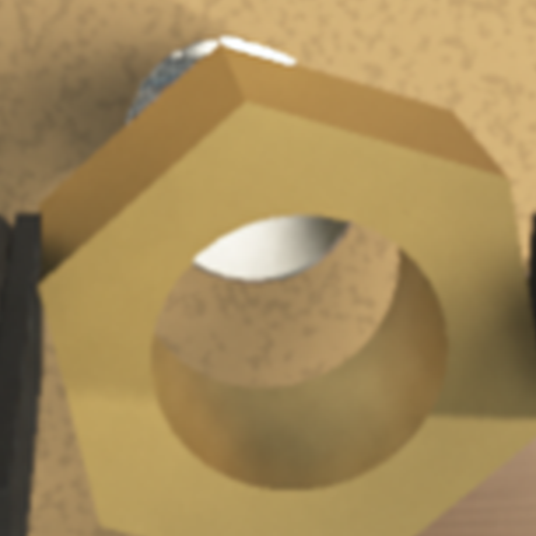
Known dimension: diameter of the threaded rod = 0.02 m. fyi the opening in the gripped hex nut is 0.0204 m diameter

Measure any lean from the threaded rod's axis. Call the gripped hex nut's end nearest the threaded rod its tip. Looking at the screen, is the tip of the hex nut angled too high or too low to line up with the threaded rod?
Too high
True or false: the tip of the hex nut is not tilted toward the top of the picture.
False
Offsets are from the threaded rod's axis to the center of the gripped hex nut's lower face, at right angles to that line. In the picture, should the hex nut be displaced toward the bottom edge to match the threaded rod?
No
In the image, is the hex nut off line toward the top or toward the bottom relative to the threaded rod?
Toward the bottom
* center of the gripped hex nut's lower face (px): (267, 267)
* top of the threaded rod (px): (255, 172)
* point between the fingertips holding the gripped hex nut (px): (283, 287)
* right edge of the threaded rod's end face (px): (361, 172)
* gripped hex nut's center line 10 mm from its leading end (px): (285, 317)
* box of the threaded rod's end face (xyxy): [149, 66, 361, 277]
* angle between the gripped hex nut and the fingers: 3 degrees
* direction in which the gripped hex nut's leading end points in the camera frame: [-0.04, -0.29, 0.96]
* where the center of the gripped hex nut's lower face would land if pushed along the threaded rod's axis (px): (248, 240)
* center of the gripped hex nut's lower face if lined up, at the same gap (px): (276, 193)
